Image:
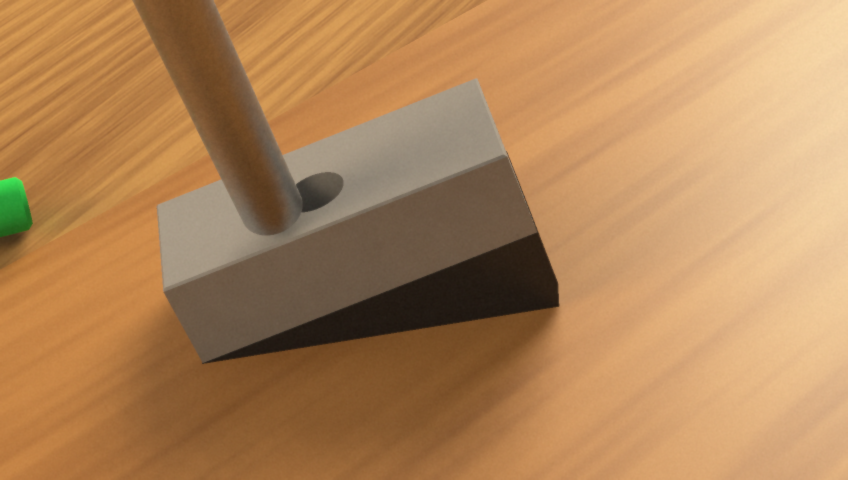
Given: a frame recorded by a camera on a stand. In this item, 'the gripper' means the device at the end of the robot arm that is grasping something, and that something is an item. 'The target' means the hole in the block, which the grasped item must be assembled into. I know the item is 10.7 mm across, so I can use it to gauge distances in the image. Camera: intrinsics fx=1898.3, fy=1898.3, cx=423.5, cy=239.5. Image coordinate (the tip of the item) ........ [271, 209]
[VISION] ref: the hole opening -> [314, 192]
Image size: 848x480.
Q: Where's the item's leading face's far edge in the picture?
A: [261, 187]

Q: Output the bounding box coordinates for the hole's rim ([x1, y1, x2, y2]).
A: [284, 172, 343, 212]

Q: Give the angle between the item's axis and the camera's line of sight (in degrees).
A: 39°

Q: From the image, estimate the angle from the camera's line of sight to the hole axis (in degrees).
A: 59°

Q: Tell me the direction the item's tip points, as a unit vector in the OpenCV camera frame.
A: [0.20, 0.55, 0.81]

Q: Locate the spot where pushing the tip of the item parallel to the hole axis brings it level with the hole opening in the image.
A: [279, 223]

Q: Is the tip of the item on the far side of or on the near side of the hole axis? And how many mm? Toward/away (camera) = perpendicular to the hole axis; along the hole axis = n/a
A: Near side, 4.2 mm

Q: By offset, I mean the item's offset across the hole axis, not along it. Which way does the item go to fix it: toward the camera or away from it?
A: Away from the camera, 4.2 mm.

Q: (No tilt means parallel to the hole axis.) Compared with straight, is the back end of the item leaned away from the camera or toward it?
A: Toward the camera

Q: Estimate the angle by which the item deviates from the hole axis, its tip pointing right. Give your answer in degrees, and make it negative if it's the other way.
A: -1

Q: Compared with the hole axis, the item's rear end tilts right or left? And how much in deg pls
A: Right, 1°
